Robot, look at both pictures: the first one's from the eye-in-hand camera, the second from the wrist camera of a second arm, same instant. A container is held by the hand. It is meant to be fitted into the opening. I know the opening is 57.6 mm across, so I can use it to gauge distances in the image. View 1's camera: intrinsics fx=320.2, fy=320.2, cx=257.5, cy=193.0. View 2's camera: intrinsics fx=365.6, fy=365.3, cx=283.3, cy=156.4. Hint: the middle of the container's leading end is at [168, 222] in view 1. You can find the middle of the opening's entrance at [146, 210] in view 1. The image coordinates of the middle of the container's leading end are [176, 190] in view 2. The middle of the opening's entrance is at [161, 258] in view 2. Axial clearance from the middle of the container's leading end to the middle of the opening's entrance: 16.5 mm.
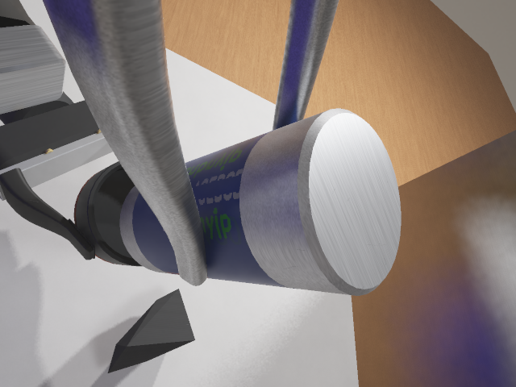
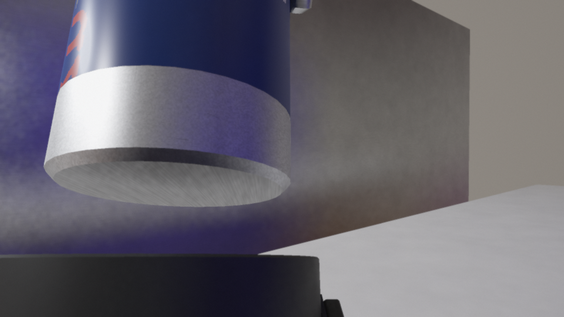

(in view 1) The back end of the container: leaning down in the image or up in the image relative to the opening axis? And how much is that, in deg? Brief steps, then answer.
Leading end at [168, 222]
50 mm back along its center line: [221, 215]
If it were straight, that would be at [221, 215]
The difference has a component of 0.4 px down in the image
At about 2.17 px/mm, that's 0.4 / 2.17 = 0.2 mm
Its back end leans asin(0.2 / 50) = 0° that way
Final answer: 0°
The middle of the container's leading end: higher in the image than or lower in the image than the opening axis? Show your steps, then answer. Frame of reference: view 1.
Leading end at [168, 222], opening at [146, 210]
Gap along the axis ≈ 16.5 mm
Pushed straight in, it lands at [155, 223]
Its miss has a component of 14.6 px down in the image
Scale that way ≈ 1.65 px/mm
Offset = 14.6 / 1.65 = 8.8 mm
Final answer: Lower
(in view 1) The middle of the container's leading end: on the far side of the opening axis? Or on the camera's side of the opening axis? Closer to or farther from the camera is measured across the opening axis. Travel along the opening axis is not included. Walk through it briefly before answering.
View 1: leading end at [168, 222], opening at [146, 210]
View 2: leading end at [176, 190], opening at [161, 258]
Let g be the gap along the axis, d the offset away from view 1's camera, and s the offset downward in view 1
s ≈ 8.8 mm
In view 1 it looks 10.4 mm out along the axis: 0.42 g + 0.91 d - 0.05 s = 10.4
In view 2 it looks 16.3 mm out along the axis: 1.0 g - 0.01 d - 0.02 s = 16.3
Solving: g = 16.5 mm, d = 4.3 mm
Final answer: Far side
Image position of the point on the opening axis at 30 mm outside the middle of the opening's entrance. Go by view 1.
[171, 205]
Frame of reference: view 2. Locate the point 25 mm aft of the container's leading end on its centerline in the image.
[184, 98]
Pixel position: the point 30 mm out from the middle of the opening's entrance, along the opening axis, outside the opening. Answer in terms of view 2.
[173, 124]
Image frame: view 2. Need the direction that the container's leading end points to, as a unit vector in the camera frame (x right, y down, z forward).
[0.00, 0.96, -0.29]
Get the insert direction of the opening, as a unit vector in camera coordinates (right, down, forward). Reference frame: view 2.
[0.01, 0.96, -0.29]
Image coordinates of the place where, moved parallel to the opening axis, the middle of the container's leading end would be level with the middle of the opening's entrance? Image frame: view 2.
[171, 259]
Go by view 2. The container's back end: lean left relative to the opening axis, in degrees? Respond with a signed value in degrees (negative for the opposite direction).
0
